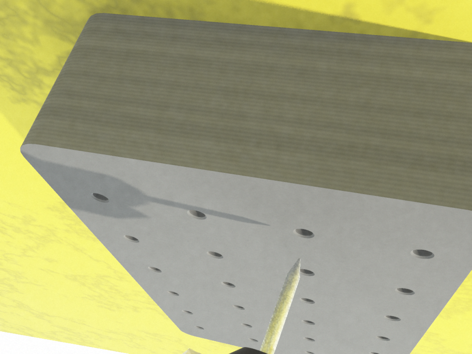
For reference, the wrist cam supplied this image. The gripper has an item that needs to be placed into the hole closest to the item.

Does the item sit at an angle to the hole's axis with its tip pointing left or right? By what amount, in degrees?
Right, 7°

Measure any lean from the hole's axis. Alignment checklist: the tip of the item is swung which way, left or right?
right

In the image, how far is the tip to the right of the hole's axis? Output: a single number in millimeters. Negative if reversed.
0.1
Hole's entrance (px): (303, 233)
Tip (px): (299, 258)
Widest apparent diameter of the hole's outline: 18 px
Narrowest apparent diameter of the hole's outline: 7 px
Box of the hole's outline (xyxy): [295, 229, 312, 237]
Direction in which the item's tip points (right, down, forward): [0.37, -0.82, 0.43]
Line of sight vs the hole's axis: 67°
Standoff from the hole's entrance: 4.3 mm
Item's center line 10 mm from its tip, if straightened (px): (286, 322)
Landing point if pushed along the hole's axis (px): (304, 233)
